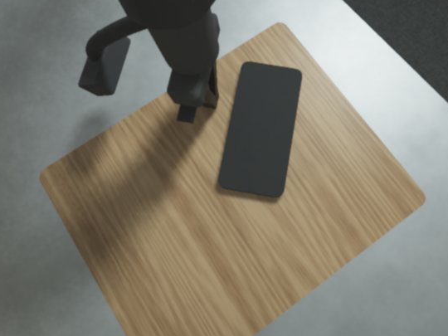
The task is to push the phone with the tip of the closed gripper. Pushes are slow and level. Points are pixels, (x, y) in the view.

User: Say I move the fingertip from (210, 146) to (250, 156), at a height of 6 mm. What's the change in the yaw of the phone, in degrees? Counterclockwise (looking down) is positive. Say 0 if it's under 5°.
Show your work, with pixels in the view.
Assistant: In the view, it goes mostly right.
The center of mass is at (261, 126).
The push's line passes below the center of mass.
Pushing right, below the center of mass, turns it counterclockwise.
Answer: 22
